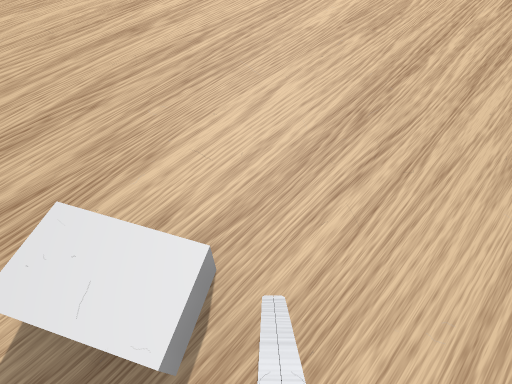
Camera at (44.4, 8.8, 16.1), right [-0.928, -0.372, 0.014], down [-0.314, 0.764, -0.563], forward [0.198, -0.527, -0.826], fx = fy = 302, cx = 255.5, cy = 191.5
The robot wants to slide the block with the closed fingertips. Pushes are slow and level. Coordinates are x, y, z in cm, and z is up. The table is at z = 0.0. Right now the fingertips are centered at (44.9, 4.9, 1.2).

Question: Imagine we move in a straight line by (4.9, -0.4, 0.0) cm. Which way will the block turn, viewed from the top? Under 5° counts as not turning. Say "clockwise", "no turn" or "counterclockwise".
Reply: counterclockwise
